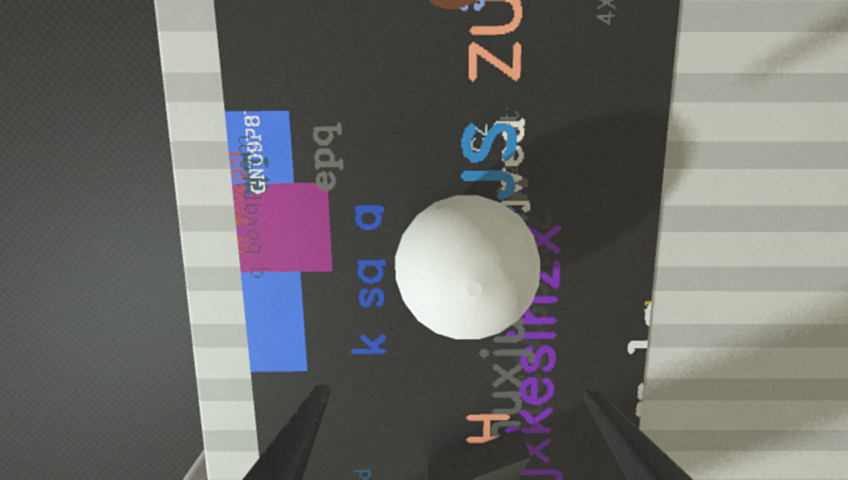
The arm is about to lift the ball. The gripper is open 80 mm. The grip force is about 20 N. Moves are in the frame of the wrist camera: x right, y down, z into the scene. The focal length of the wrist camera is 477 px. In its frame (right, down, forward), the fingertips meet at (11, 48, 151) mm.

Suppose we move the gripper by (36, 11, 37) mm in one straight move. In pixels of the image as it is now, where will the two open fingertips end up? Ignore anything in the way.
(439, 388) and (643, 392)

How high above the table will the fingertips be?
91 mm

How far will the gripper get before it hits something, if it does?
All the way
